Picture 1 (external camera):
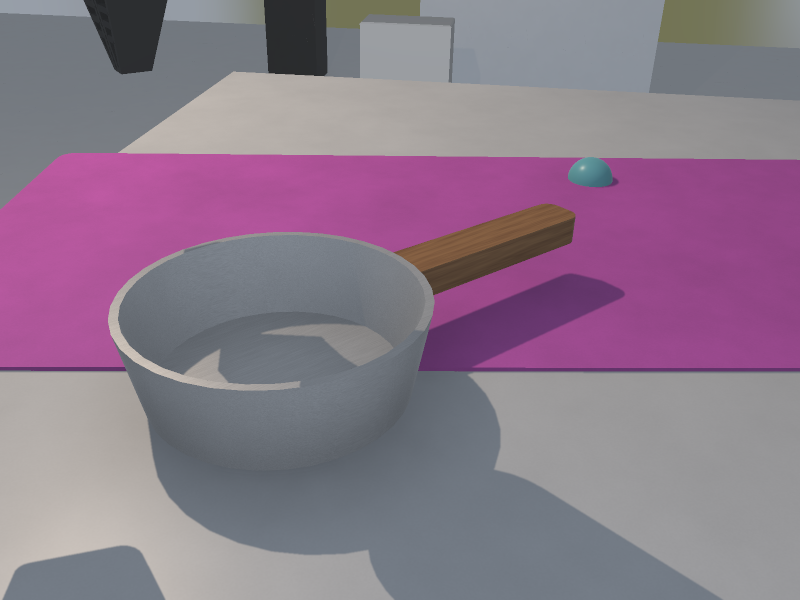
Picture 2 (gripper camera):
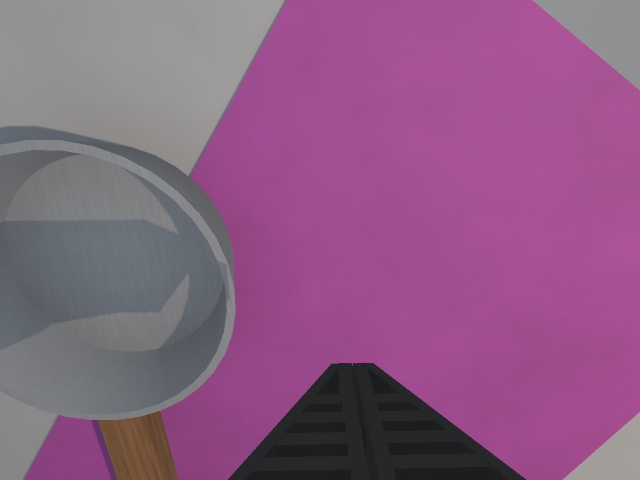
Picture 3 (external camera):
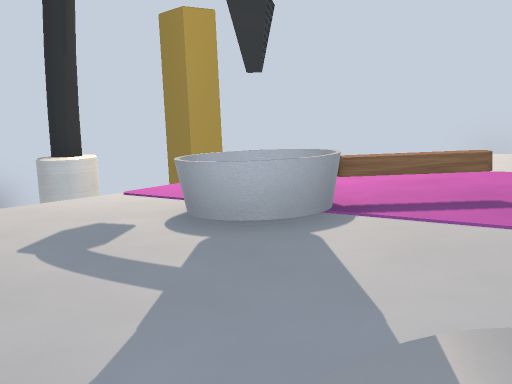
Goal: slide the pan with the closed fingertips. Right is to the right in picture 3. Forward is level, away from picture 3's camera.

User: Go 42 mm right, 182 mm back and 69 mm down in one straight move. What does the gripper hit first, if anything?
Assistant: Nothing
